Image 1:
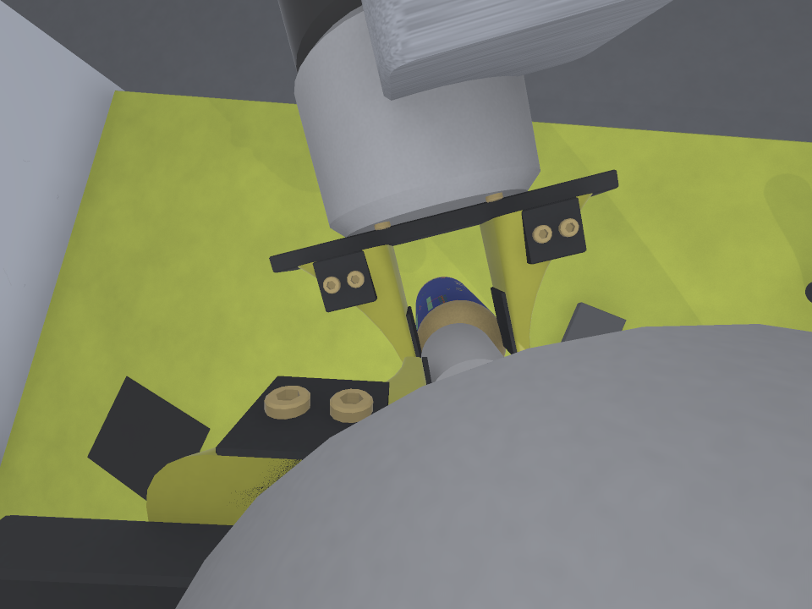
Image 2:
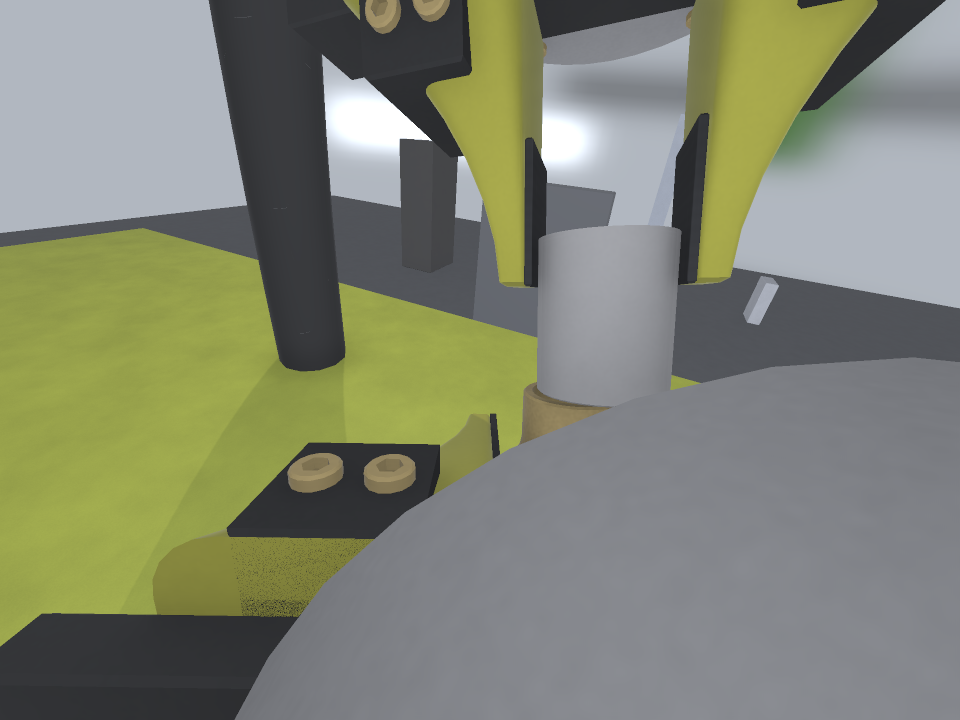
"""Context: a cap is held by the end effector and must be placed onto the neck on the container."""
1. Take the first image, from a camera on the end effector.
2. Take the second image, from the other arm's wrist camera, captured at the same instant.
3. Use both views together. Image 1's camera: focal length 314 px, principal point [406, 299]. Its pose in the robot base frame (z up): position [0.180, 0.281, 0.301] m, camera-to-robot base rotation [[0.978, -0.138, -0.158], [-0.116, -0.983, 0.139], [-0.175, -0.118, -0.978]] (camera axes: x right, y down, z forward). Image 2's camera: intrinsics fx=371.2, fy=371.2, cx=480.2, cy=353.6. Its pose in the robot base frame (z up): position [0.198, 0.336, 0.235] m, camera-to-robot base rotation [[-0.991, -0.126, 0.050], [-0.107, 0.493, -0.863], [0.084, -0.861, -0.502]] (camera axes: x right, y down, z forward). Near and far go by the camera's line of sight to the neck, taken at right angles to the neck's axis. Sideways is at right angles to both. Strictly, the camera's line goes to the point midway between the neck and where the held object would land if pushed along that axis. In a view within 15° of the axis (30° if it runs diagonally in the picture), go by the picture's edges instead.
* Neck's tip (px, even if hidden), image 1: [471, 371]
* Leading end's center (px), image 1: [457, 358]
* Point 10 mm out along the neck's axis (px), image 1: [476, 385]
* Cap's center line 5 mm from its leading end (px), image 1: [460, 364]
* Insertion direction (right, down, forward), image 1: [0.03, -0.19, 0.98]
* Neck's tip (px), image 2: [572, 391]
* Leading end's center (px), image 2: [600, 389]
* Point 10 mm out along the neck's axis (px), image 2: [575, 346]
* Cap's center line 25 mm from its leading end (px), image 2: [605, 259]
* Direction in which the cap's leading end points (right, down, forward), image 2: [0.01, 0.99, 0.15]
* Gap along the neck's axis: 2.6 mm
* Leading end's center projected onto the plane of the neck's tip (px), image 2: [599, 402]
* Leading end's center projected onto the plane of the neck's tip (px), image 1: [457, 355]

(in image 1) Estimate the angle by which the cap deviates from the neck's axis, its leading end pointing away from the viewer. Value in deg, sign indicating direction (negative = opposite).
-2

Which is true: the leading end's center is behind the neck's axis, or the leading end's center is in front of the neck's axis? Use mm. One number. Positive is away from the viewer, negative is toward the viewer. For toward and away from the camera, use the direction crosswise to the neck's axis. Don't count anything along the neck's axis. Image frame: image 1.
-7.3

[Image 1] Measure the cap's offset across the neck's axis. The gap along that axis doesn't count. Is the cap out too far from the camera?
No

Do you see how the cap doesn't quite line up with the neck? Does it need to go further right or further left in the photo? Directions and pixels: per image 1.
It needs to go further right.

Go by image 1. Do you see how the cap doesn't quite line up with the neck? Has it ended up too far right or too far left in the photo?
It's ended up too far left.

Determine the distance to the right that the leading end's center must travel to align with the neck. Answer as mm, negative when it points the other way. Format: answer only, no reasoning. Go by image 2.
-5.4
